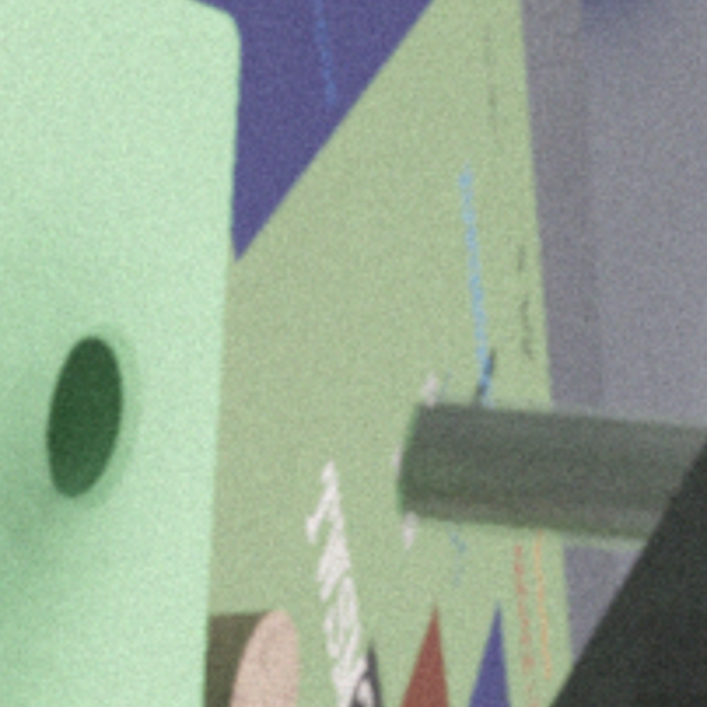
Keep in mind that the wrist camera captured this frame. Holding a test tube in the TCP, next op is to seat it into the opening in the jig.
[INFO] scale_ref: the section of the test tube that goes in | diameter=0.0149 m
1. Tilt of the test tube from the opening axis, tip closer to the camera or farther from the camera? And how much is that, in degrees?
Closer, 3.7°
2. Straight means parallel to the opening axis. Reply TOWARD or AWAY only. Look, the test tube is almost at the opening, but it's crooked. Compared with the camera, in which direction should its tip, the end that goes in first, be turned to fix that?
AWAY
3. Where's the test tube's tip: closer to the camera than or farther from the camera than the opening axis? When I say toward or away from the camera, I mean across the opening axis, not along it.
Farther
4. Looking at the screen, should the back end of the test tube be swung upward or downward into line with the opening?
upward
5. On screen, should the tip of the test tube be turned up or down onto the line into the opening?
down
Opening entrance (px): (97, 416)
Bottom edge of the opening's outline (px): (86, 498)
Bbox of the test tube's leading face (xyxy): [395, 396, 428, 520]
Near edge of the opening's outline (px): (54, 414)
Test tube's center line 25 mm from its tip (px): (638, 479)
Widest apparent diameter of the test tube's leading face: 126 px
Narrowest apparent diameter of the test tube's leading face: 25 px
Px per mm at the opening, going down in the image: 9.5
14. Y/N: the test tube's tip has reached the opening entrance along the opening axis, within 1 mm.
No
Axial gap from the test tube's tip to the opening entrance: 33.5 mm
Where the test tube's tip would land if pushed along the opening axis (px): (105, 454)
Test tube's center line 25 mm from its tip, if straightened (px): (638, 460)
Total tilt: 6.2°
